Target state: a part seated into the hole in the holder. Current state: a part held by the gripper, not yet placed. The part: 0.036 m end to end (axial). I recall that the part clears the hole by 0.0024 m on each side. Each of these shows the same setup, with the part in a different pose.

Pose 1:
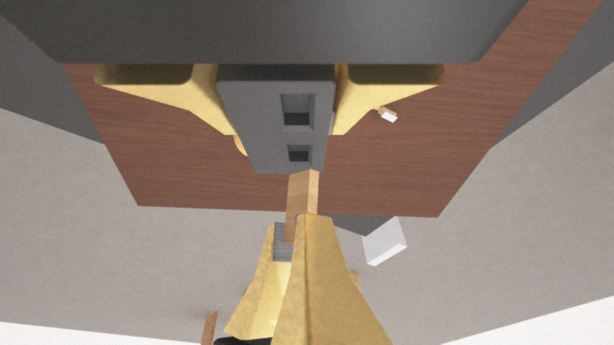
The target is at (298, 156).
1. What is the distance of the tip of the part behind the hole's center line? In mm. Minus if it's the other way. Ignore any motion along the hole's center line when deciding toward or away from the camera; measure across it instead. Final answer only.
2.8
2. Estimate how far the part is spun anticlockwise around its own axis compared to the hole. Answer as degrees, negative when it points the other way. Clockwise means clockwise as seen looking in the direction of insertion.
-40
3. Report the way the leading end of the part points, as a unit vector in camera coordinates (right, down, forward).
[0.07, -0.96, 0.26]

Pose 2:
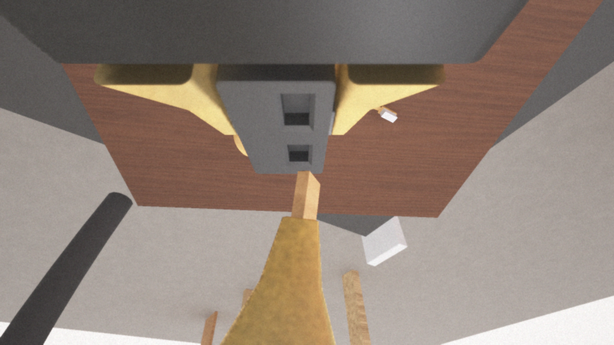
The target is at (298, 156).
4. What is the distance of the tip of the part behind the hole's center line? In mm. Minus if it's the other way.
-0.3
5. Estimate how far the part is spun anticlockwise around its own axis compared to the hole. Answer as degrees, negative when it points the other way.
20
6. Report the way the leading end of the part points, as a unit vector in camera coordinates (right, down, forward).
[0.13, -0.91, 0.38]

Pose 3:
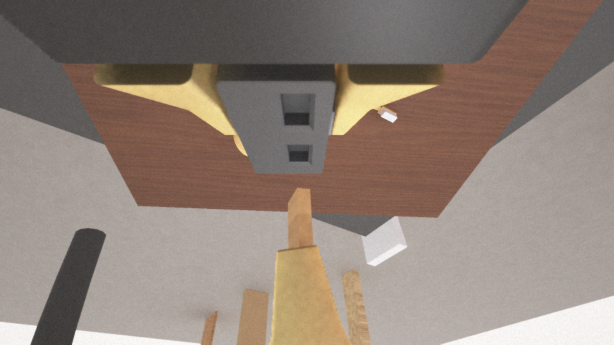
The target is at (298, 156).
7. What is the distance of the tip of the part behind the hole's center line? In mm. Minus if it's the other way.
-4.9
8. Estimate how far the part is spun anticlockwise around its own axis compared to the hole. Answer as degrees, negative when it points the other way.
-18
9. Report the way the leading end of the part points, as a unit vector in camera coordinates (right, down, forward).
[-0.04, -0.86, 0.50]

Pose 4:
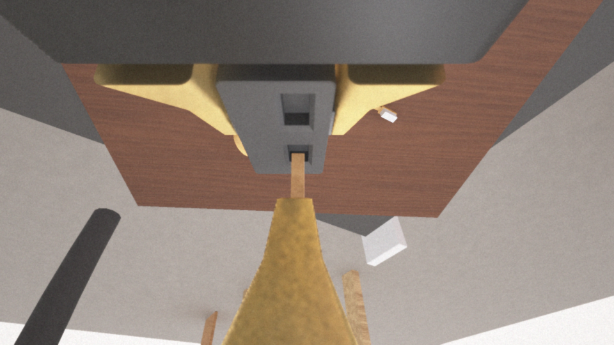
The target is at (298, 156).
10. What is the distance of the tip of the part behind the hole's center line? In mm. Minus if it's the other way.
0.0
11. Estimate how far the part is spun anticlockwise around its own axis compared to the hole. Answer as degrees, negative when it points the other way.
0
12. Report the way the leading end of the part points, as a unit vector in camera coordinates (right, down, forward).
[0.00, -0.93, 0.37]

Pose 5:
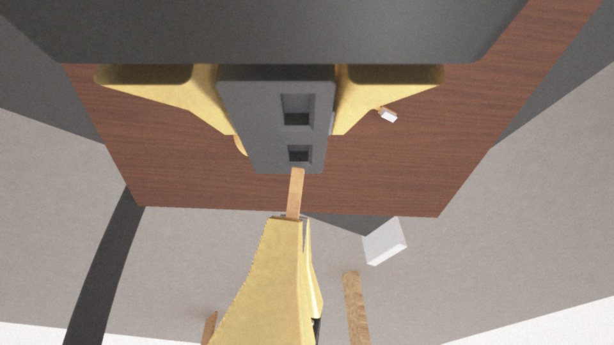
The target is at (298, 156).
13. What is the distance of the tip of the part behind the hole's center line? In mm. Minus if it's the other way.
2.0
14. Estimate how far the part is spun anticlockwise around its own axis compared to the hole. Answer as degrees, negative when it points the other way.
-1
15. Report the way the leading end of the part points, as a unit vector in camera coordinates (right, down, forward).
[0.12, -0.99, 0.10]

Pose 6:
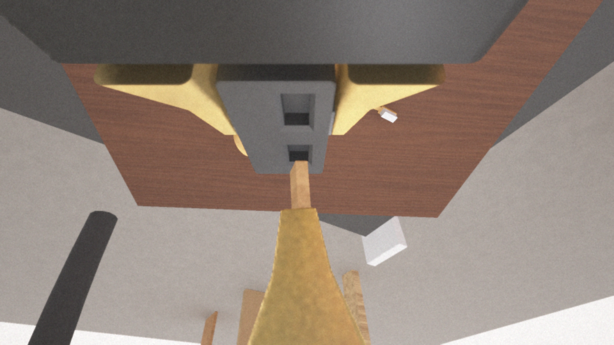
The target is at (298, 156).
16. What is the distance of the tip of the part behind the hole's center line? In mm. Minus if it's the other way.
0.6
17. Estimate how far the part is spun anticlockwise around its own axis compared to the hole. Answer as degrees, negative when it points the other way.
-12
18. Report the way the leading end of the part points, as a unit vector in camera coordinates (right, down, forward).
[-0.06, -0.95, 0.31]

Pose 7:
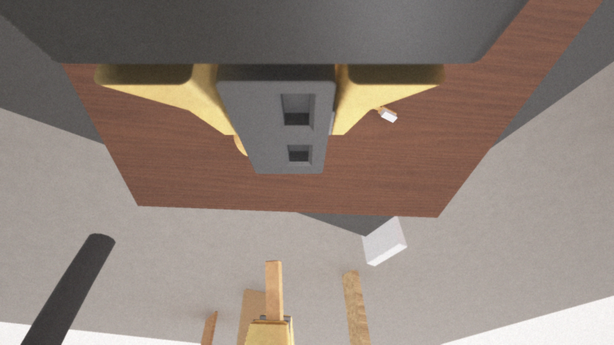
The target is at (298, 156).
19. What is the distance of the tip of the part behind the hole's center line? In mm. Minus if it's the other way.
11.8
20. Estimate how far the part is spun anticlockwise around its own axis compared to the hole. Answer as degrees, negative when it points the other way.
0
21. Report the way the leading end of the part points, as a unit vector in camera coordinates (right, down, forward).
[-0.07, -0.94, 0.33]

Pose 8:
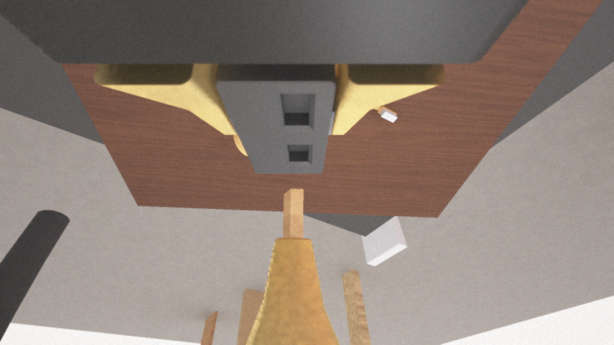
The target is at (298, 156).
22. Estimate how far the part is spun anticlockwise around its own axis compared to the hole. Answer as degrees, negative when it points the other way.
-15
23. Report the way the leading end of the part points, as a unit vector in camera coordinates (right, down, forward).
[0.00, -0.97, 0.23]
